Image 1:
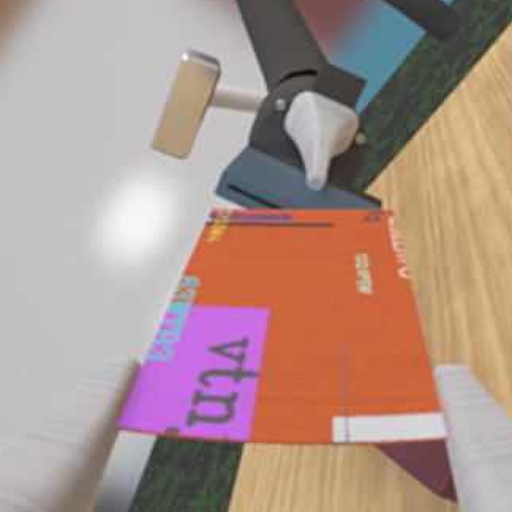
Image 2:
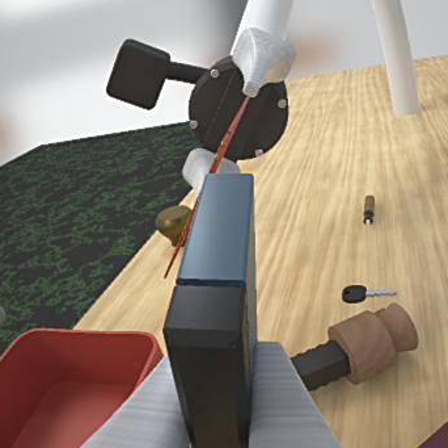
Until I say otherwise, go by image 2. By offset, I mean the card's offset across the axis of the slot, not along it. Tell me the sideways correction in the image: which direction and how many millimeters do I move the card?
Right, 15.8 mm
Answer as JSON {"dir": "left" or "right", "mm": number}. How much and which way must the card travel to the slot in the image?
{"dir": "right", "mm": 15.8}
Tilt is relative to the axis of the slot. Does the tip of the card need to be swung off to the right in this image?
Yes.
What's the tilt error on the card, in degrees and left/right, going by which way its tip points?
4.4° left
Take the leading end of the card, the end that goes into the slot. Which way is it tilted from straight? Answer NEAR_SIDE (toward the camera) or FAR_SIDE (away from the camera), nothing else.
NEAR_SIDE
